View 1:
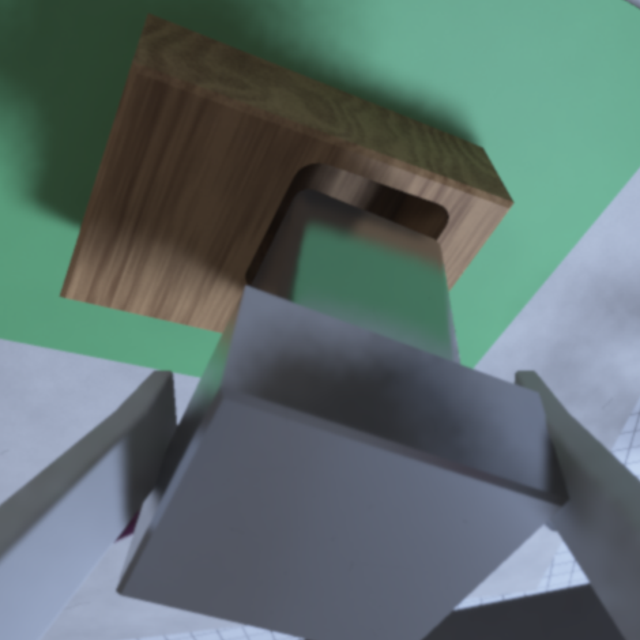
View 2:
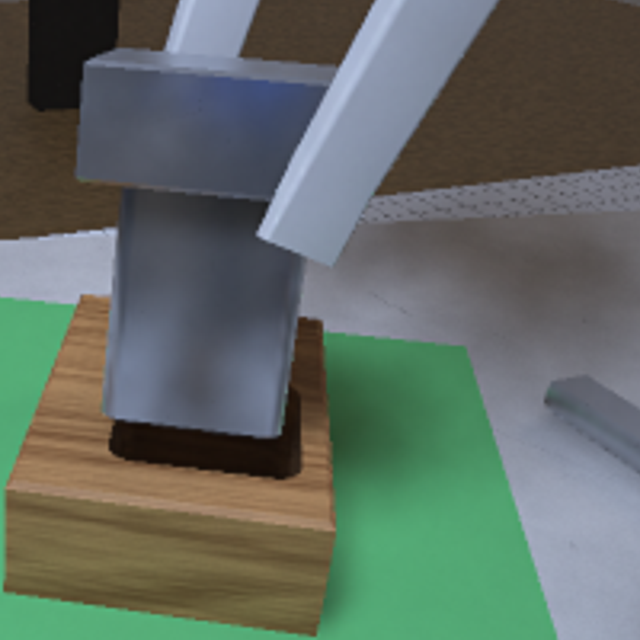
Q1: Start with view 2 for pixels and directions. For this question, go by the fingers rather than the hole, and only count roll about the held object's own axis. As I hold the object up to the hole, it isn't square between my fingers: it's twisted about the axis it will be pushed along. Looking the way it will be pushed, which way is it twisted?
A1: Clockwise

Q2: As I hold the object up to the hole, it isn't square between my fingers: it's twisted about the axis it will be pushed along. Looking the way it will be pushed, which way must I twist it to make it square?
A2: Counterclockwise

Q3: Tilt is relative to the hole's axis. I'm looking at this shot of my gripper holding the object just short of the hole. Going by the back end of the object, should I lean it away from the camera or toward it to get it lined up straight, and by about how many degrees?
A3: Toward the camera, 10°

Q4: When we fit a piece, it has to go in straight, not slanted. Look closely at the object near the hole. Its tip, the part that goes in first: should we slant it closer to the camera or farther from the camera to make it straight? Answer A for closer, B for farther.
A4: B

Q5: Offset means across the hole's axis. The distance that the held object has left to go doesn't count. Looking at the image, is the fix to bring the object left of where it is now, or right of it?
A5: The fix is to bring it right.

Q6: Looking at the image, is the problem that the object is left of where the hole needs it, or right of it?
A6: It's left of it.

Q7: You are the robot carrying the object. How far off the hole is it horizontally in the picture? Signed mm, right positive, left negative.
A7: -4 mm
